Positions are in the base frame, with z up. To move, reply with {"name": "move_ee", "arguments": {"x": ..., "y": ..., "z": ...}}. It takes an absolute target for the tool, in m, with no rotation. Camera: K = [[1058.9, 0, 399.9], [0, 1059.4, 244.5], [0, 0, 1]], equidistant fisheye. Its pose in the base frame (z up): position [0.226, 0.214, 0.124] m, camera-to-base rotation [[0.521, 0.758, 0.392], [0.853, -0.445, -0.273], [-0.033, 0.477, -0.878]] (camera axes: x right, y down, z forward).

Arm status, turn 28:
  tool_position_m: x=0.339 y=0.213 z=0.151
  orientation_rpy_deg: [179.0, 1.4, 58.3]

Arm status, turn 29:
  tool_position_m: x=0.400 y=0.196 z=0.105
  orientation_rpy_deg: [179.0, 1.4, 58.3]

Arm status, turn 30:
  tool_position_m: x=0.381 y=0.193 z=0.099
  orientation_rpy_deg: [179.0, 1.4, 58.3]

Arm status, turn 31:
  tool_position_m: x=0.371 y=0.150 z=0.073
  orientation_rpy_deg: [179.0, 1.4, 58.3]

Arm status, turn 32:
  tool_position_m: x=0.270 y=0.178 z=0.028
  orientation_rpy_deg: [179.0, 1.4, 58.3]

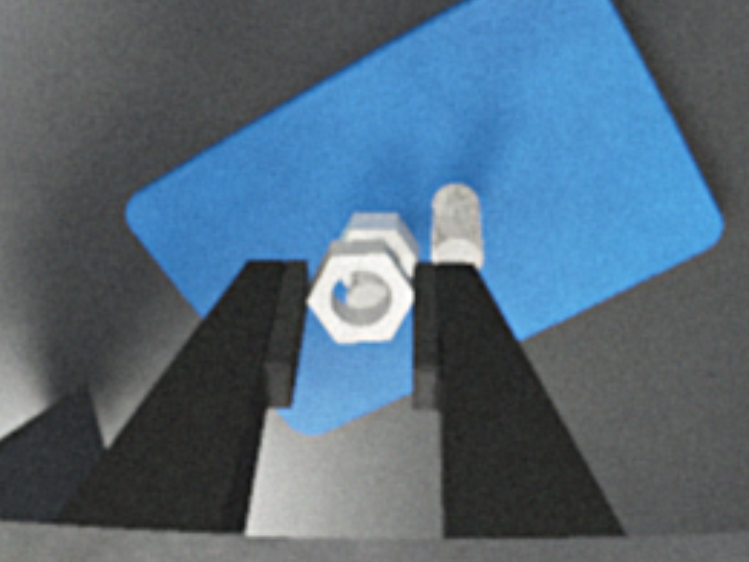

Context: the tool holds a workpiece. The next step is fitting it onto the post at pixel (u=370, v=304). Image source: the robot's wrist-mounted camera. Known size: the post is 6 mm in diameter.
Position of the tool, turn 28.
x=0.339 y=0.213 z=0.151
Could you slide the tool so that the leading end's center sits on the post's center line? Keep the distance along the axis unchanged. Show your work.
Now at x=0.270 y=0.178 z=0.028
Move by x=0.007 y=-0.004 z=0.000
x: 0.270 + 0.007 = 0.277
y: 0.178 - 0.004 = 0.174
z: 0.028 + 0.000 = 0.028
So: {"name": "move_ee", "arguments": {"x": 0.277, "y": 0.174, "z": 0.028}}
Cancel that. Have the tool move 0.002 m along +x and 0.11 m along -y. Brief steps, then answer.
Now at x=0.270 y=0.178 z=0.028
Move by x=0.002 y=-0.110 z=0.000
x: 0.270 + 0.002 = 0.272
y: 0.178 - 0.110 = 0.068
z: 0.028 + 0.000 = 0.028
So: {"name": "move_ee", "arguments": {"x": 0.272, "y": 0.068, "z": 0.028}}
